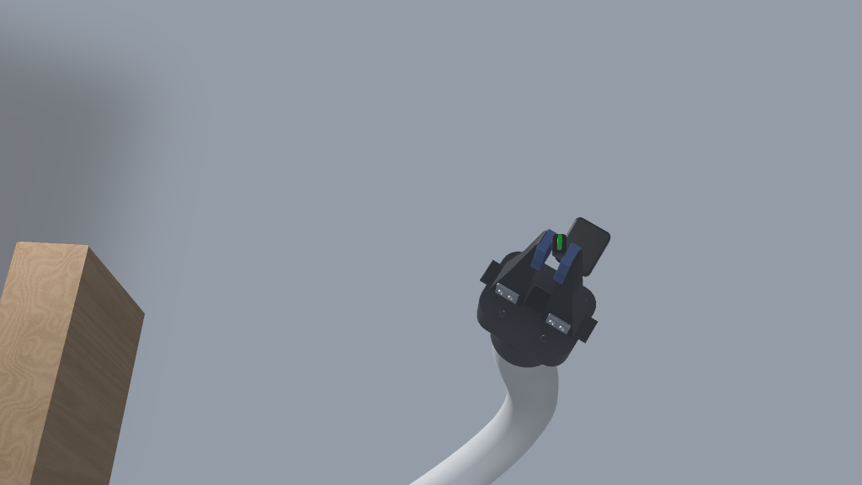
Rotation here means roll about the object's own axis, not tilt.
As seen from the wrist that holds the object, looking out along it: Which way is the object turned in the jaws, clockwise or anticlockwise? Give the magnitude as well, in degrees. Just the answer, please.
clockwise, 30 deg

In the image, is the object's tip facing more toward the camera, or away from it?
toward

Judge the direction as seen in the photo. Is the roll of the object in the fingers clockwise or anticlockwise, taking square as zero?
anticlockwise

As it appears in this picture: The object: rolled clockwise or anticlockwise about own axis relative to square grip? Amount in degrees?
anticlockwise, 30 deg
